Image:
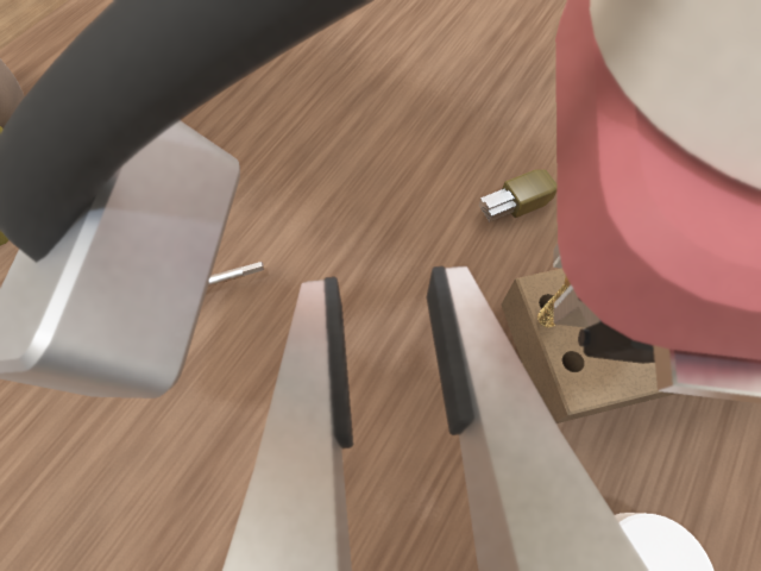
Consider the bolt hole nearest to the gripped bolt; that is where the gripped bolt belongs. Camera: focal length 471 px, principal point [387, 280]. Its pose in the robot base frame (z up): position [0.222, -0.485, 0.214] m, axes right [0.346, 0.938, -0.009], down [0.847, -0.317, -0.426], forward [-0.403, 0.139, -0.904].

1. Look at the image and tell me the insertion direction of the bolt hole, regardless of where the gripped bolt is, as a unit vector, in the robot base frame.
[0.00, 0.00, -1.00]
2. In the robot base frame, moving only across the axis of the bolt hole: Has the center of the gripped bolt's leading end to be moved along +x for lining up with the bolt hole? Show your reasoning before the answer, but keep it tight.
Move right ≈ 2.7 mm, along [0.35, 0.94, 0.00]
Move down in the image ≈ -7.5 mm, along [0.94, -0.35, 0.00]
x: 2.7 × 0.35 + -7.5 × 0.94 = -6.1 mm
So: No
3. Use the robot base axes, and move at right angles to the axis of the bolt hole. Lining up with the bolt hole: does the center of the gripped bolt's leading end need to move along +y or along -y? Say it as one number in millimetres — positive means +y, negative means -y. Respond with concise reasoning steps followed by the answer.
Move right ≈ 2.7 mm, along [0.35, 0.94, 0.00]
Move down in the image ≈ -7.5 mm, along [0.94, -0.35, 0.00]
y: 2.7 × 0.94 + -7.5 × -0.35 = 5.2 mm
So: 5.2
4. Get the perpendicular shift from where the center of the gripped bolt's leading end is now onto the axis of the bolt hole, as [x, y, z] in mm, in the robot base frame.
[-6.1, 5.1, 0.0]
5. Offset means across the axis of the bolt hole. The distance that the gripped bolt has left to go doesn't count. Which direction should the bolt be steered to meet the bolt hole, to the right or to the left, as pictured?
It should be steered to the right.
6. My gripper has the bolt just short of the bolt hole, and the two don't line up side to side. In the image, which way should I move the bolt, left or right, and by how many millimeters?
Right, 2.7 mm
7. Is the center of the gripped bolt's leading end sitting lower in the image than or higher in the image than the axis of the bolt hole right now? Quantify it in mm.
Lower, 7.5 mm
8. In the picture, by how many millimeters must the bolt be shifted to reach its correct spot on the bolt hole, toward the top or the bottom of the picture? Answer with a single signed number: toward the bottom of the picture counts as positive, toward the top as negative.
-7.5 mm
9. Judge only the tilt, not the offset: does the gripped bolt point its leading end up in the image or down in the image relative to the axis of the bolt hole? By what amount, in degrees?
Up, 3°
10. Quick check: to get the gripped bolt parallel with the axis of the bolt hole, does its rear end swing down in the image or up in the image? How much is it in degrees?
Up, 3°
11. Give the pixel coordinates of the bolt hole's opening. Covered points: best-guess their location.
[549, 303]
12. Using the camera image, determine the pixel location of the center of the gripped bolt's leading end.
[547, 318]
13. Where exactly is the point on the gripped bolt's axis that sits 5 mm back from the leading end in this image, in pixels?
[550, 314]
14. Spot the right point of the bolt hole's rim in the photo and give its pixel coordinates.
[559, 303]
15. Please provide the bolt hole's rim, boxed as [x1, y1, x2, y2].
[538, 294, 560, 313]
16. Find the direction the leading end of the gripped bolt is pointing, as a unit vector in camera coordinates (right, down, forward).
[0.02, 0.38, 0.92]
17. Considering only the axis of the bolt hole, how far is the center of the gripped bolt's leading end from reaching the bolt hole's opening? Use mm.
2.2 mm
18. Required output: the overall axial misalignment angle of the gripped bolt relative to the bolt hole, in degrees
3°
